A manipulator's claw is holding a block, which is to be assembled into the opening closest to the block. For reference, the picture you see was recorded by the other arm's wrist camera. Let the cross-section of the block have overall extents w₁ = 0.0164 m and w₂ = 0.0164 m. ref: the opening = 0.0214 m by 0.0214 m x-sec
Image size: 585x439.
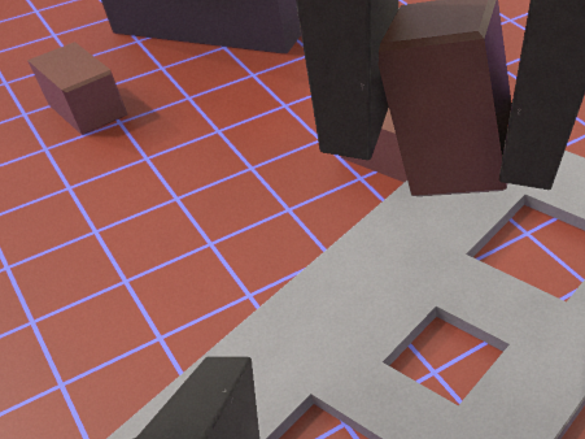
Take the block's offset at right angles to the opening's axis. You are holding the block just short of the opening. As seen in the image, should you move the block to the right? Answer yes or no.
No

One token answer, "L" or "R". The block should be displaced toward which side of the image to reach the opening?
L

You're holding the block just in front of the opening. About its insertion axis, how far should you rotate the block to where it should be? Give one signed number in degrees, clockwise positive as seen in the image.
+26.2°

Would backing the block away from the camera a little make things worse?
No

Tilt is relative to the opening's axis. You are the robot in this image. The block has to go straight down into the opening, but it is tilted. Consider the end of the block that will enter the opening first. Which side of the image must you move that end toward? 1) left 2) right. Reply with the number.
1

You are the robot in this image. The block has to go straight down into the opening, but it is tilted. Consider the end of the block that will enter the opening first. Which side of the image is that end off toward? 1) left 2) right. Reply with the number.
2

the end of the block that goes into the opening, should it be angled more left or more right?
left

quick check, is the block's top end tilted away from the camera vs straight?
yes

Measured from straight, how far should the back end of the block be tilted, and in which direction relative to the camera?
6.5°, toward the camera

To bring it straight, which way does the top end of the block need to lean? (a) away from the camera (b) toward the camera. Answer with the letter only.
b
